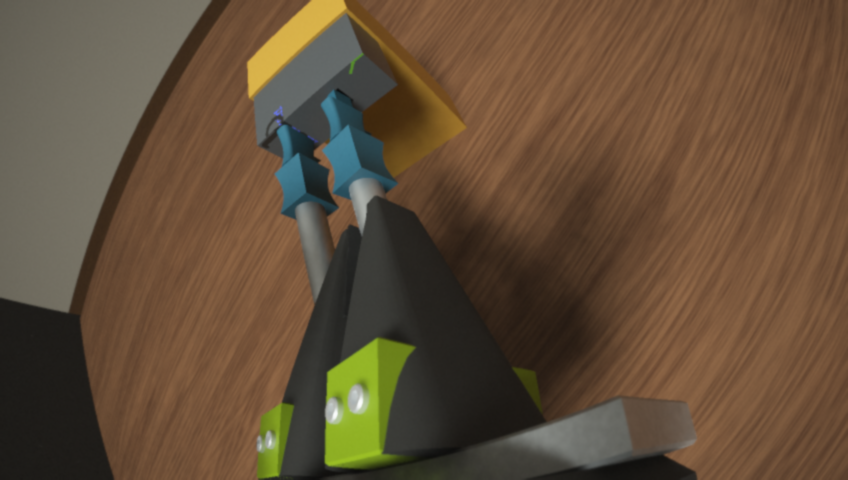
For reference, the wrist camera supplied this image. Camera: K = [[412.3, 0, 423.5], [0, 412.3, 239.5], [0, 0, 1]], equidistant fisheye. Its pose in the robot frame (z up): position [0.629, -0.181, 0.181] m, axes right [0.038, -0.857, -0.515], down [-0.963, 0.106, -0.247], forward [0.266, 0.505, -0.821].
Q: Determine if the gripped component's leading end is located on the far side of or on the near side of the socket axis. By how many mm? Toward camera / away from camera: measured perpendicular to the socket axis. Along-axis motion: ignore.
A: 1.4 mm to the near side
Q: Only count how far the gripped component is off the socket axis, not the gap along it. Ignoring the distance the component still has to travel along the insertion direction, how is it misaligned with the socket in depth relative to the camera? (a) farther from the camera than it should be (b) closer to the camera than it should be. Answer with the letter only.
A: b
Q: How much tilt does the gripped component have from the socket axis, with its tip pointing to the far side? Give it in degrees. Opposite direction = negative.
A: 0
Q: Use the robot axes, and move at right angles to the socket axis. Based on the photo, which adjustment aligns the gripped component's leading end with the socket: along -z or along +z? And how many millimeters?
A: 1.6 mm -z
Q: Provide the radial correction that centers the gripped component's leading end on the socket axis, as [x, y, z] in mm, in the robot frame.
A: [0.0, 0.0, -1.6]
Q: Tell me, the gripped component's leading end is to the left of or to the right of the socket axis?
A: Left
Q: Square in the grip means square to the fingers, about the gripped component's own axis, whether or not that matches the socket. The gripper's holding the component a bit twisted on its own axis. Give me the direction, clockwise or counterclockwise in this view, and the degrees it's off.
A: Clockwise, 12°
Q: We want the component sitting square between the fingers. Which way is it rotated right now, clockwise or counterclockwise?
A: Right now it's rotated clockwise, by 12°.
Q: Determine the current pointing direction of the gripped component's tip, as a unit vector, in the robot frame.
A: [0.92, 0.40, 0.00]
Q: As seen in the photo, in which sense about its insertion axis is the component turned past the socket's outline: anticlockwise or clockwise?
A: anticlockwise
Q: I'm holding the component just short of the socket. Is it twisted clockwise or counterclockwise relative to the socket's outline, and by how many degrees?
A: Counterclockwise, 7 degrees.
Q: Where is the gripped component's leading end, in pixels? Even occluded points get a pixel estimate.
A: [338, 96]
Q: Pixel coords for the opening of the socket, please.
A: [341, 98]
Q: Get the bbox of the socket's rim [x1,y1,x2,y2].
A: [328, 88, 353, 107]
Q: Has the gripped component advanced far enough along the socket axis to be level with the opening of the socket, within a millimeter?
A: Yes
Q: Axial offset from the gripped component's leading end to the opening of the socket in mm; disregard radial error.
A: 0.2 mm
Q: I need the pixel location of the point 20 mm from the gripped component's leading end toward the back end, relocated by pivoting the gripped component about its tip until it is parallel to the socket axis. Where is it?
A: [349, 134]
